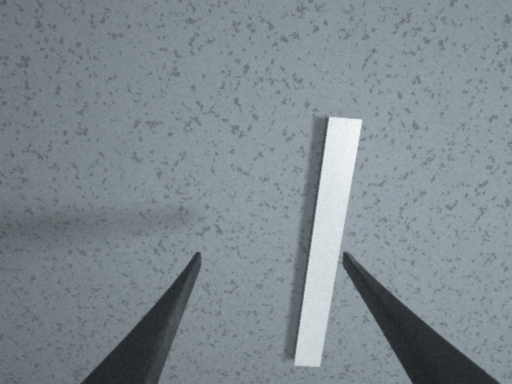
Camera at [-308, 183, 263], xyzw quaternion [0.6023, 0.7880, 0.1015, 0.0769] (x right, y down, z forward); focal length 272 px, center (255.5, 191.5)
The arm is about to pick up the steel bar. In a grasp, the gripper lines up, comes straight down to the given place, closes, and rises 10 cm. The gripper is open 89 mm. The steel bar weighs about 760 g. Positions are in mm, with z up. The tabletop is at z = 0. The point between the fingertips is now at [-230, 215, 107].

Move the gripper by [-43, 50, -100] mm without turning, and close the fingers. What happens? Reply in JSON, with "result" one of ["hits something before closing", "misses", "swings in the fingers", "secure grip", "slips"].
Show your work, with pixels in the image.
Open fingertips: [281, 181] and [374, 180]
Their height above the table: 7 mm
Way in: clear.
The fingers overlap it by 5 mm from their tips.
Width at the pads: 29 mm
Once gripped, the pads press on it head-on.
Weight: about 760 g
Center of mass: [322, 254], 79 mm horizontally from the middle of where it's gripped
That's more twist than the pads can resist.
Answer: {"result": "swings in the fingers"}

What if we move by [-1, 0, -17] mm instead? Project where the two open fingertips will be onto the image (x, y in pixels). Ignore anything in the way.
[206, 244] and [335, 244]

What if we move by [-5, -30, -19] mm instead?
[165, 227] and [295, 227]

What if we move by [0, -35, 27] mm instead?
[125, 267] and [295, 267]

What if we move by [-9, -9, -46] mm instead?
[204, 216] and [318, 216]

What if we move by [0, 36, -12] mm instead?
[256, 262] and [387, 262]

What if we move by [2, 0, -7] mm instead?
[202, 255] and [338, 255]

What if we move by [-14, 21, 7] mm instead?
[238, 253] and [387, 252]

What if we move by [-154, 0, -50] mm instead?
[264, 21] and [397, 21]
